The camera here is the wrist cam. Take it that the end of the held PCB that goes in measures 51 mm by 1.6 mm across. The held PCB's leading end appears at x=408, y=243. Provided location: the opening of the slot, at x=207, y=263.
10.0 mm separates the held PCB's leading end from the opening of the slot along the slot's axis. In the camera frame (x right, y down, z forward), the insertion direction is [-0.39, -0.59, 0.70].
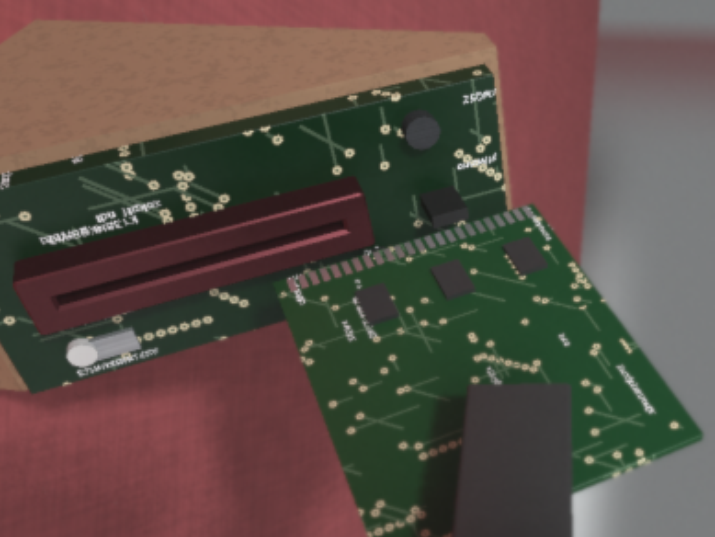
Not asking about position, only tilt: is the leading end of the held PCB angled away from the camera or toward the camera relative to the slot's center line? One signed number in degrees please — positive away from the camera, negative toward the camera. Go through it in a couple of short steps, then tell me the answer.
If it were straight, the held PCB would be seen about 36° from end-on
It's seen about 42° from end-on
Its rear end leans 42 - 36 = 6° away from the camera, so its leading end points toward the camera
Answer: -6
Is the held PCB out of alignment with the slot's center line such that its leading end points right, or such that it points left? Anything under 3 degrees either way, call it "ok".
ok
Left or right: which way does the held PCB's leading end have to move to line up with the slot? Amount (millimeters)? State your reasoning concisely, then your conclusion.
Leading end at x=408, y=243, slot at x=207, y=263
Gap along the axis ≈ 10.0 mm
Pushed straight in, it lands at x=394, y=216
Its miss has a component of 192.6 px right
Scale that way ≈ 5.43 px/mm
Offset = 192.6 / 5.43 = 35.5 mm
Answer: 35.5 mm left
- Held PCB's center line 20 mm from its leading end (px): x=446, y=311
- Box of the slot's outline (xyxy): [56, 222, 344, 307]
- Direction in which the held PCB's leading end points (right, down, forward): [-0.43, -0.64, 0.63]
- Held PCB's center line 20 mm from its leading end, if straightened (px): x=440, y=305
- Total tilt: 5 degrees
